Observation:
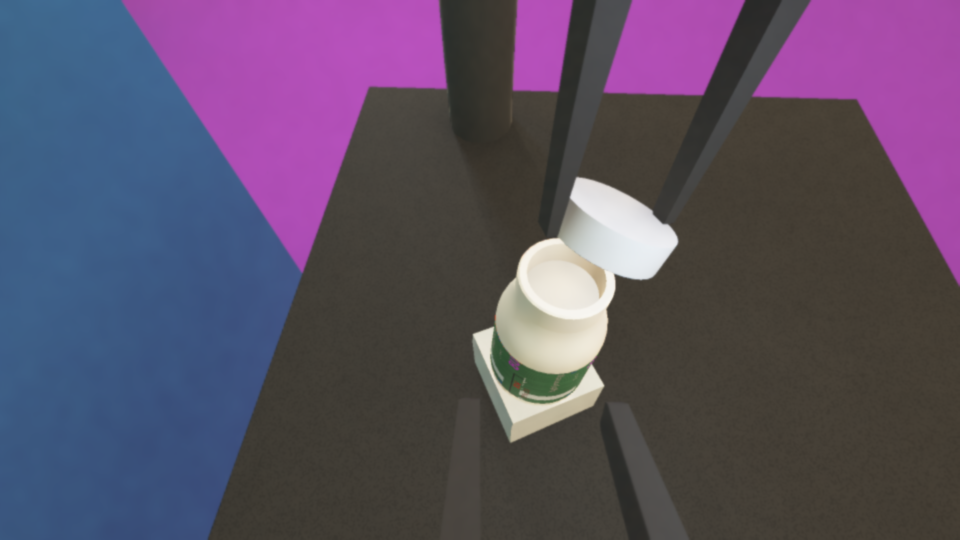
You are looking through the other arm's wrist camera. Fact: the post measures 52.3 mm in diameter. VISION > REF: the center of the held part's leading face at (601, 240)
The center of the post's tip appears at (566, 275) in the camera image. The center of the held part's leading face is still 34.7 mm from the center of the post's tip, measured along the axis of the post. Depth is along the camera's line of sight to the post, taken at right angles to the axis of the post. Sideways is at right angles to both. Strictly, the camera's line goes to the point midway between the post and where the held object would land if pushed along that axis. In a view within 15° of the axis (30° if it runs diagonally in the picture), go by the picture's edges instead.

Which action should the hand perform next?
Swing the held part's tail end 10° left and 27° closer to the camera, pivoting on its leading end. Shift the held part 9.8 mm left. Then guide it straight on.
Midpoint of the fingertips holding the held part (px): (606, 225)
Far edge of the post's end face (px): (579, 242)
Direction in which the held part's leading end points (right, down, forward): [-0.37, 0.77, 0.51]
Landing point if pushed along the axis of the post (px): (584, 281)
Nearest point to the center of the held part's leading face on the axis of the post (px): (581, 233)
